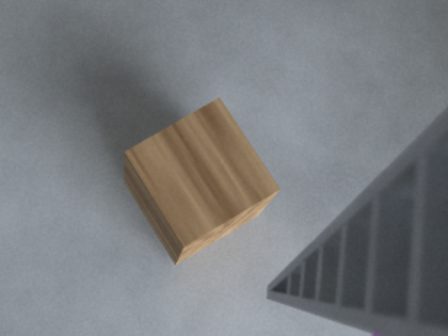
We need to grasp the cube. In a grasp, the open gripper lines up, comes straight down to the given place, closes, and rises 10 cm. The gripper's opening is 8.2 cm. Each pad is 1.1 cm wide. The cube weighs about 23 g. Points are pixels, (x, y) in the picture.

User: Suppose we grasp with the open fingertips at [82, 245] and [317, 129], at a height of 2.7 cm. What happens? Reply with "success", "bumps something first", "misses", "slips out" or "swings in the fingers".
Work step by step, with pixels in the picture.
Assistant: Way in: clear.
The fingers overlap it by 0.7 cm from their tips.
Width at the pads: 3.4 cm
Once gripped, the pads press on it head-on.
Weight: about 23 g
Center of mass: [196, 186], 0.3 cm horizontally from the middle of where it's gripped
The pads can hold that.
Answer: success
